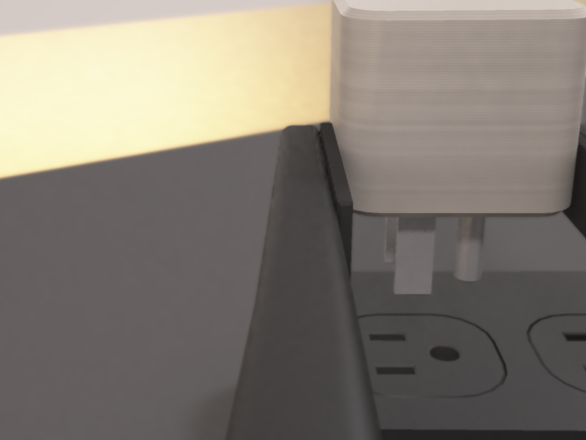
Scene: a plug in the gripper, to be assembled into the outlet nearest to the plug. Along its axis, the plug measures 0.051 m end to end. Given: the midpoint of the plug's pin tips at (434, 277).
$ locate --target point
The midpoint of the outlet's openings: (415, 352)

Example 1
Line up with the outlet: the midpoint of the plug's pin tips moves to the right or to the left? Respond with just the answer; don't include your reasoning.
Left
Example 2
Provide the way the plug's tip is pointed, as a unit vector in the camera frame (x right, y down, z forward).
[0.01, 0.95, 0.30]
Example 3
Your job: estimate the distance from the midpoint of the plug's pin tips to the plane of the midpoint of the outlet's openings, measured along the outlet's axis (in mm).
24.3
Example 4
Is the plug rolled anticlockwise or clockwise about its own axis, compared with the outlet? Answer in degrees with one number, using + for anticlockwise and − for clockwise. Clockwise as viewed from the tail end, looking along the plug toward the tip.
0
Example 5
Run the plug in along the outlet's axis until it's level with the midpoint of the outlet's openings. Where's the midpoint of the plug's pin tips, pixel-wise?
(428, 392)
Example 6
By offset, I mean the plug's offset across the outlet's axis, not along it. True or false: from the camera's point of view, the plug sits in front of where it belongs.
True
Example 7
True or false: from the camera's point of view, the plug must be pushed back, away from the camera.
True
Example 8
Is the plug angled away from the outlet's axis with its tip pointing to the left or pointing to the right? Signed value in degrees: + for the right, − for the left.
0
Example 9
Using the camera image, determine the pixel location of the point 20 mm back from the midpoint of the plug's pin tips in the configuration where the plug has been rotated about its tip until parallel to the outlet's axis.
(440, 175)
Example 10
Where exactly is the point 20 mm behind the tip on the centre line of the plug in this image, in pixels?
(441, 174)
